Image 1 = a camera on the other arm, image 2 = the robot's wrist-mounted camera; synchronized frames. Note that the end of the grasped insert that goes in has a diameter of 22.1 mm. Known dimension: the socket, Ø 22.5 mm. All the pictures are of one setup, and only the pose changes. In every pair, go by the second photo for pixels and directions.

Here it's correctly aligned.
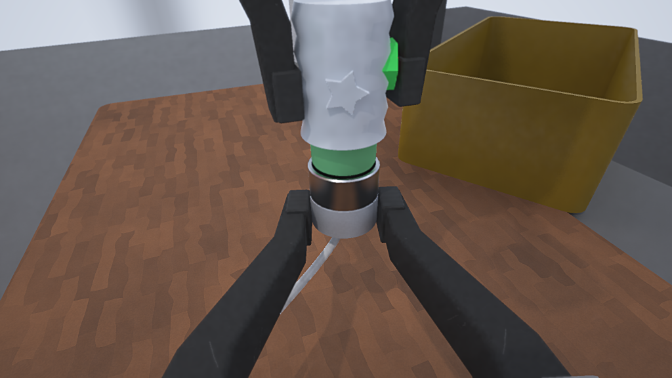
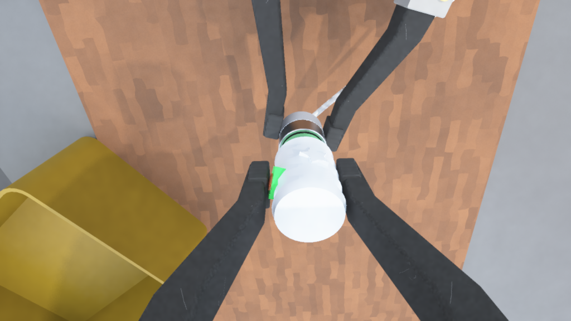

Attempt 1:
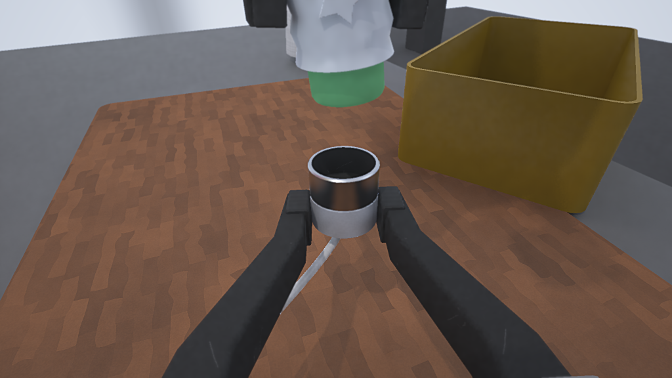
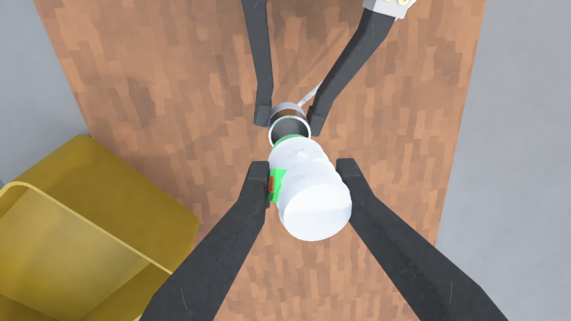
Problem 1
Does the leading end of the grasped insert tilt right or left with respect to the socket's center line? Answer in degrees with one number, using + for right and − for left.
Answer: -6

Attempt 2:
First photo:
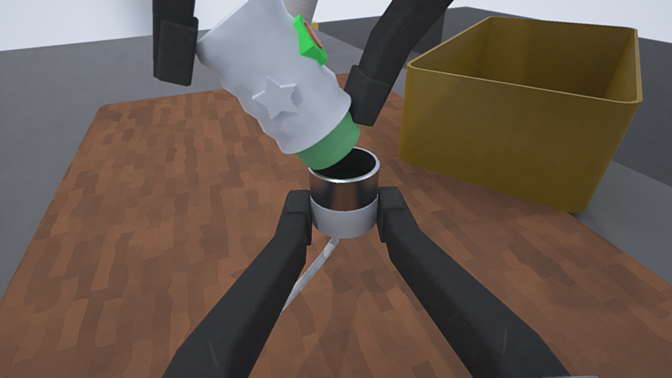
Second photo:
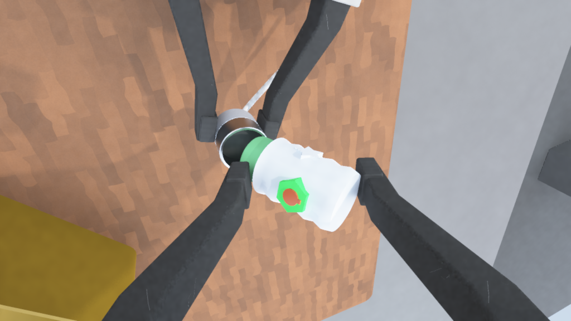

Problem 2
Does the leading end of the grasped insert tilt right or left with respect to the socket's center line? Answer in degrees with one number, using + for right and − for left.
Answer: -29

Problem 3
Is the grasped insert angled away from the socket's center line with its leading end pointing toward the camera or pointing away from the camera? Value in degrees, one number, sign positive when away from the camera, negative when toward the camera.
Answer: -17
